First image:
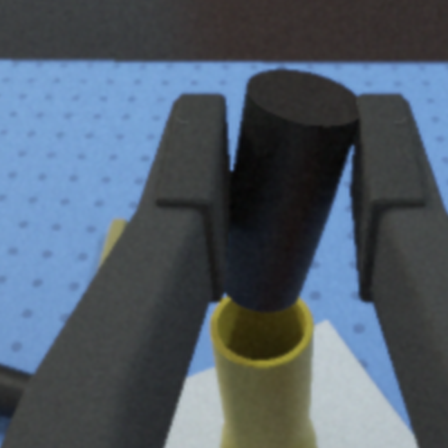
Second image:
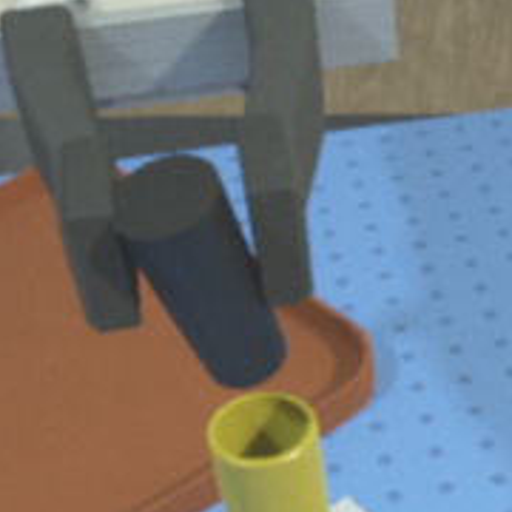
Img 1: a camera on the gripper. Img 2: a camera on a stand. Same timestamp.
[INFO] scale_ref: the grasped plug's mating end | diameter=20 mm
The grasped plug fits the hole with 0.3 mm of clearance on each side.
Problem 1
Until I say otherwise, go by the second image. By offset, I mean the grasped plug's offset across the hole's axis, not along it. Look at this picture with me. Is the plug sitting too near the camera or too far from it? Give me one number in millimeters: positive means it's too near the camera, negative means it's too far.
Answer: -2 mm
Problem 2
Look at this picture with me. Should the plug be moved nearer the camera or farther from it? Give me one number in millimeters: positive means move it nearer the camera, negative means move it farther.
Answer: +2 mm
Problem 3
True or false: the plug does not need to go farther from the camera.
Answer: True
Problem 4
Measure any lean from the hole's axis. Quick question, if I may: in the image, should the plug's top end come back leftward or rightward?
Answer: It should come back 12° rightward.
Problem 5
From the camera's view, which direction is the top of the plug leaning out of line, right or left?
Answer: Left
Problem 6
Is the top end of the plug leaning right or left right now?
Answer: Left
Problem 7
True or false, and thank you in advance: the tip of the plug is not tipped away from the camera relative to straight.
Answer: False
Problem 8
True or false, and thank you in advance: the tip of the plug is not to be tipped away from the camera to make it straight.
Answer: True
